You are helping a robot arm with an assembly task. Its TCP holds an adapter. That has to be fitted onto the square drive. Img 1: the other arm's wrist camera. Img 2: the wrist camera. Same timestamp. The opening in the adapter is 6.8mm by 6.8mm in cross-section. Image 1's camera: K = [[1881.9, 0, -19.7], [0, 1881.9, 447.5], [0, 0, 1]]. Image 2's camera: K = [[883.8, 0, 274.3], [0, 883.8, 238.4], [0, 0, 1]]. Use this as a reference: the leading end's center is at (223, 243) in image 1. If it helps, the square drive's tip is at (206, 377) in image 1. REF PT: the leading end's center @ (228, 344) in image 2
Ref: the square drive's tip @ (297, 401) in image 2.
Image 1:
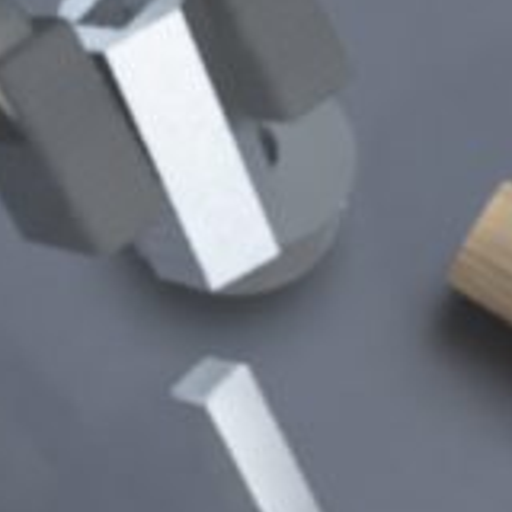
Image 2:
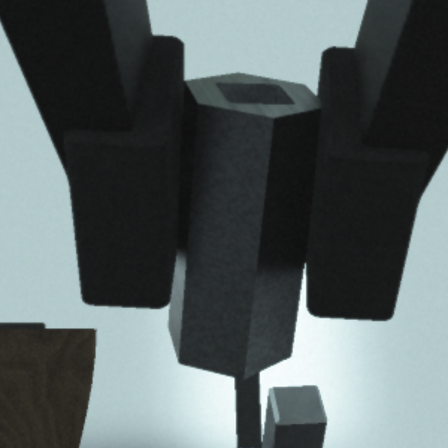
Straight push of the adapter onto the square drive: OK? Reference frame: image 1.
No. Swing the adapter's rear end 9° farther from the camera, pivoting on its leading end. Twist it 5° clockwise, as seen from its rear end. Move the adapter 7.5 mm left and 5.0 mm closer to the camera. Then push it straight on.
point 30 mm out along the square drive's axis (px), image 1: (79, 132)
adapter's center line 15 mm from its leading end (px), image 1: (172, 127)
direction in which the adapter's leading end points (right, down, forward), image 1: [0.40, 0.68, 0.61]
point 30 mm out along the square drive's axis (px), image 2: (327, 190)
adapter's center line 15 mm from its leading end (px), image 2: (241, 223)
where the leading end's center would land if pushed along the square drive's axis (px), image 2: (223, 408)
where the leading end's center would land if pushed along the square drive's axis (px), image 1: (261, 322)
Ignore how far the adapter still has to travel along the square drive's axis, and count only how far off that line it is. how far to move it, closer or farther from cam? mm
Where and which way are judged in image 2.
farther, 2.4 mm
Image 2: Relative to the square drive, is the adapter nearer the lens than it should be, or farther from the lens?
Nearer
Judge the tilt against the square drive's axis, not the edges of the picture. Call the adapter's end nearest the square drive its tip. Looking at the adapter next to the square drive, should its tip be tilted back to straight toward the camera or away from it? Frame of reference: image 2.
Its tip should be tilted back away from the camera.
